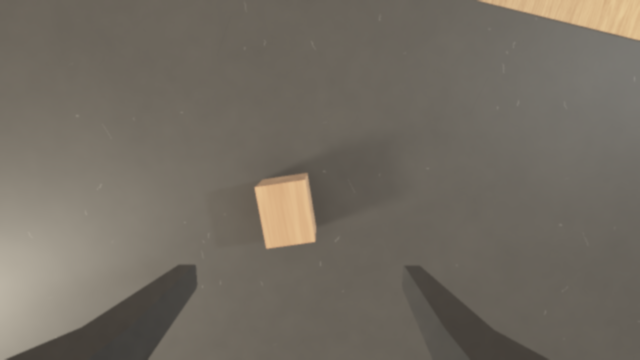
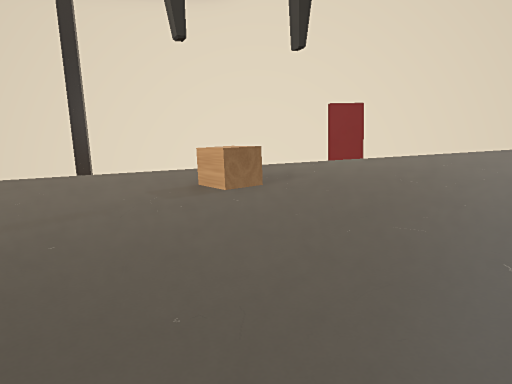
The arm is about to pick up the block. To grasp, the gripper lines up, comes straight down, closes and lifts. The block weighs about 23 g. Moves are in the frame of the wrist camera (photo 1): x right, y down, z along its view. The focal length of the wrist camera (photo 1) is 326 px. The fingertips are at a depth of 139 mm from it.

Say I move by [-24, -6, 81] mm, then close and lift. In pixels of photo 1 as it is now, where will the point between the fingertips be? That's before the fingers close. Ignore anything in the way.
[271, 232]

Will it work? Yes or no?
Yes

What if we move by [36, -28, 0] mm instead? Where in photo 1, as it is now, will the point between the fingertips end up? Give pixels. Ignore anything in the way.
[384, 209]

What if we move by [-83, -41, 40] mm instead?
[152, 180]
